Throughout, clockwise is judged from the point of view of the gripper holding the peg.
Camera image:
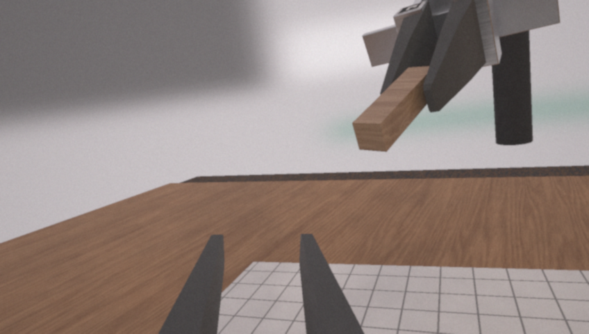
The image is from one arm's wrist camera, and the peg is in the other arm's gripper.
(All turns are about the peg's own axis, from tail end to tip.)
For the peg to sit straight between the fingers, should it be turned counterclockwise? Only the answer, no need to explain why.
no
